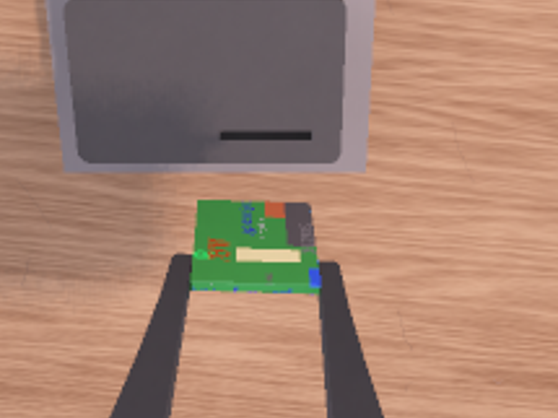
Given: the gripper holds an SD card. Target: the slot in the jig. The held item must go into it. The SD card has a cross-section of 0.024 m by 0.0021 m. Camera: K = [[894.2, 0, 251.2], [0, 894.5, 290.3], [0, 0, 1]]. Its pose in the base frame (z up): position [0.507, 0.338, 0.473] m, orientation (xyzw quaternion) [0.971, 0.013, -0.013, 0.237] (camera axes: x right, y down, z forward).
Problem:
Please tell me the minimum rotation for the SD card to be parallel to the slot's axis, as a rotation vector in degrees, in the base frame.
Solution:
[-6, -2, 0]
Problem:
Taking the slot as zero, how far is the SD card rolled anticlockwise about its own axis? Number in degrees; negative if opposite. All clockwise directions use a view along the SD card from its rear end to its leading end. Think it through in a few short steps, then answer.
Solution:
Across its leading end, its midline runs from (197, 203) to (309, 207)
Matched to the slot, that would run from (197, 205) to (310, 204)
So it's rolled about 3° clockwise
Final answer: -3
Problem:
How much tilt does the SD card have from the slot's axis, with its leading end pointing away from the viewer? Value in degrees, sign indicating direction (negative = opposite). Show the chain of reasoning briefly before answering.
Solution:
If it were straight, the SD card would be seen about 22° from end-on
It's seen about 28° from end-on
Its rear end leans 28 - 22 = 6° away from the viewer, so its leading end points toward the viewer
Final answer: -6
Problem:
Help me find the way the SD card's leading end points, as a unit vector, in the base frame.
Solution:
[-0.04, 0.11, -0.99]
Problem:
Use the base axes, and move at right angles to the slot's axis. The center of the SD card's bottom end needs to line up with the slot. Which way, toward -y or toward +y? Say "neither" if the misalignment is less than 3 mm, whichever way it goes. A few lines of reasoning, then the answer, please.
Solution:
Move to the right ≈ 1.6 mm, along [1.00, -0.04, 0.00]
Move away from the viewer ≈ 0.4 mm, along [-0.04, -1.00, 0.00]
y: 1.6 × -0.04 + 0.4 × -1.0 = -0.5 mm
Final answer: neither
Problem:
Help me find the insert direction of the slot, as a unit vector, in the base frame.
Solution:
[0.00, 0.00, -1.00]
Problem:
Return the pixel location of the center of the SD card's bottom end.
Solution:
(253, 205)
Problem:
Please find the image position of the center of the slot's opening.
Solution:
(265, 135)
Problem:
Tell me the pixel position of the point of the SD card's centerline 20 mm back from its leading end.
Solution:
(255, 254)
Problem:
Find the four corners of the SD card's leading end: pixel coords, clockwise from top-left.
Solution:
(197, 198), (310, 202), (309, 211), (197, 207)
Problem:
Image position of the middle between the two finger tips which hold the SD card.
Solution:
(255, 265)
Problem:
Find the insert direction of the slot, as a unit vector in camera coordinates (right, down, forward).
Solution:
[0.03, -0.46, 0.89]
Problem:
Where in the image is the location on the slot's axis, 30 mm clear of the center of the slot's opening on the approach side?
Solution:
(263, 175)
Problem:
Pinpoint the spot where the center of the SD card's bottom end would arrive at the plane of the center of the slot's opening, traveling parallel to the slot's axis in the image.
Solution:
(259, 134)
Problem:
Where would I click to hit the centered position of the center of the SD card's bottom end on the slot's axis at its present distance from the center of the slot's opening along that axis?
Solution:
(261, 207)
